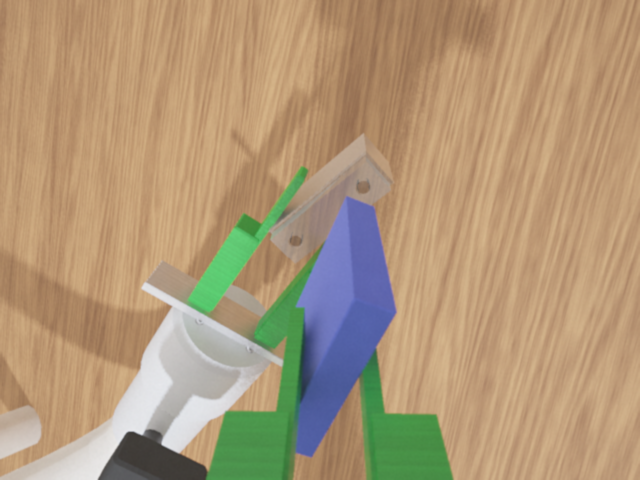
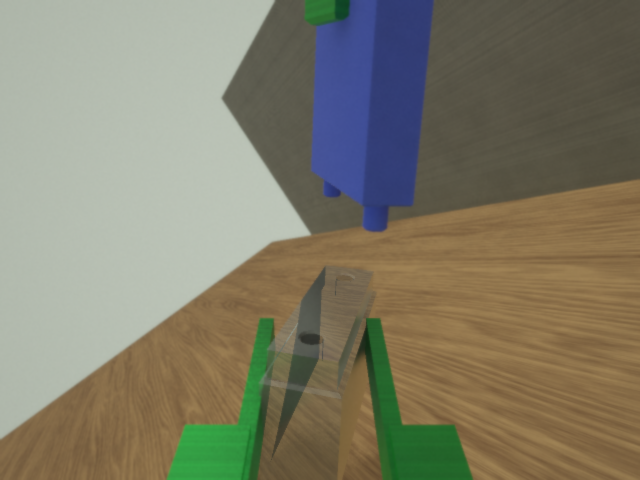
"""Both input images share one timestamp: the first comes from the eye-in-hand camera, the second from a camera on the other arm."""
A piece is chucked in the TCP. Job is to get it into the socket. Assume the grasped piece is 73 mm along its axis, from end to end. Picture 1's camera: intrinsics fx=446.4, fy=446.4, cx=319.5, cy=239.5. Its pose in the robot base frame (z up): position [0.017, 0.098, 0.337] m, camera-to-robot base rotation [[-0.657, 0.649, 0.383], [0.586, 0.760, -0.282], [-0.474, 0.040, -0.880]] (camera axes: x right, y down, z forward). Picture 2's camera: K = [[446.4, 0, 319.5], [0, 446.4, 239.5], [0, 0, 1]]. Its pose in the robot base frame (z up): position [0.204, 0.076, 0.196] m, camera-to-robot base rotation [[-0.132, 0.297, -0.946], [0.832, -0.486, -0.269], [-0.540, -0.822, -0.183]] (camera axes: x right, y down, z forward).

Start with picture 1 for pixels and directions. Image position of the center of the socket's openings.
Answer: (328, 215)
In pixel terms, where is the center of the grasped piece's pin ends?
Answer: (331, 253)
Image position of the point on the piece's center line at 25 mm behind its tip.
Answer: (331, 286)
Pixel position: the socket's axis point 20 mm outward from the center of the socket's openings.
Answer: (326, 235)
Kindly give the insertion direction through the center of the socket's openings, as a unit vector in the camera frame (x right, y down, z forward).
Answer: [0.05, -0.47, 0.88]
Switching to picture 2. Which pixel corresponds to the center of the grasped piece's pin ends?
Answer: (349, 210)
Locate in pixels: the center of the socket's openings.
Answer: (330, 302)
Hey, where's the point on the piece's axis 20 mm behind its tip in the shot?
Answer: (354, 134)
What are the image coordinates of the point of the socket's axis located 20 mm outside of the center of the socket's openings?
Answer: (333, 237)
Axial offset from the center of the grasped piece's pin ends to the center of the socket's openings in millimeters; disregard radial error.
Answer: 28.4 mm
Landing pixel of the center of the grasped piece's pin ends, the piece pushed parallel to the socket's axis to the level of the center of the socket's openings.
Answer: (344, 305)
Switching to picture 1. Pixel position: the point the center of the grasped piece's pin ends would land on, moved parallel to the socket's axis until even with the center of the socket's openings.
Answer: (333, 223)
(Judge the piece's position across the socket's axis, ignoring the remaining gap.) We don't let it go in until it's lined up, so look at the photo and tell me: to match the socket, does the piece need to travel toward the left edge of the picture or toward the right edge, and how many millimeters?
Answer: Toward the left edge, 2.5 mm
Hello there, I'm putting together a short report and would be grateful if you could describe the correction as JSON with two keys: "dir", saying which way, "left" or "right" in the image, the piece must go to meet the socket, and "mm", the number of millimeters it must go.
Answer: {"dir": "left", "mm": 2.5}
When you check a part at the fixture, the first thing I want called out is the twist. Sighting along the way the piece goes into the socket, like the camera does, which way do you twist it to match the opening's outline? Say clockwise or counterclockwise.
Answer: clockwise
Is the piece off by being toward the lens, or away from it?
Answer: Away from the lens, 3.5 mm.
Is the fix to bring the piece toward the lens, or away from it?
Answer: Toward the lens, 3.5 mm.
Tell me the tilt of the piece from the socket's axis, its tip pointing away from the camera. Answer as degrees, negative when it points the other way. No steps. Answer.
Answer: +1
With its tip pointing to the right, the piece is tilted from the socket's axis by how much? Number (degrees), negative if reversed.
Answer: -1
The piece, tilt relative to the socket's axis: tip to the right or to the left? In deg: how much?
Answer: 1° left
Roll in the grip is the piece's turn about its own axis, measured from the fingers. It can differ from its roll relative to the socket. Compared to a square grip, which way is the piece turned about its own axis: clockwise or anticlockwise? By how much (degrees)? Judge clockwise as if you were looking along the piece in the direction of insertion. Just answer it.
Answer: 22° clockwise
